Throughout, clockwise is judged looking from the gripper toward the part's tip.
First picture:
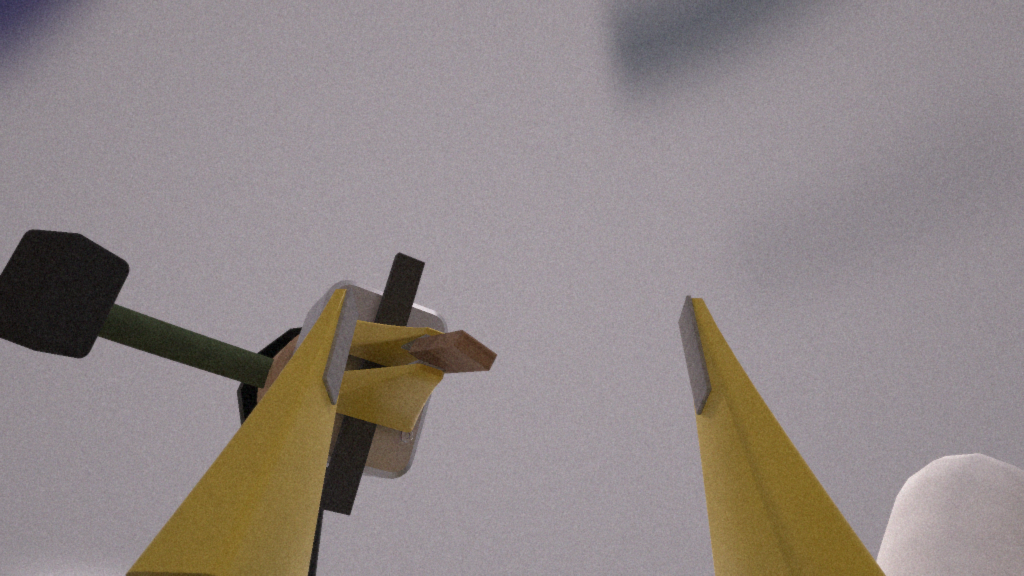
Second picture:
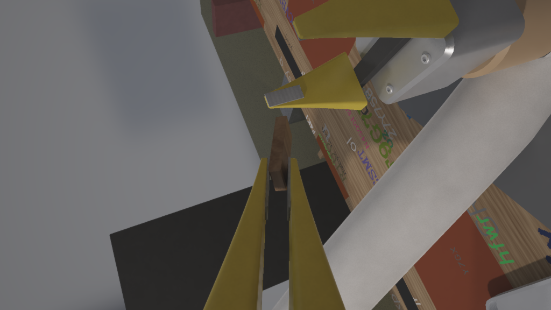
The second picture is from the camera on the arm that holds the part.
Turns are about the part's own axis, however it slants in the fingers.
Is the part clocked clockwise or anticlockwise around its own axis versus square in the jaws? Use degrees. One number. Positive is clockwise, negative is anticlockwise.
-14
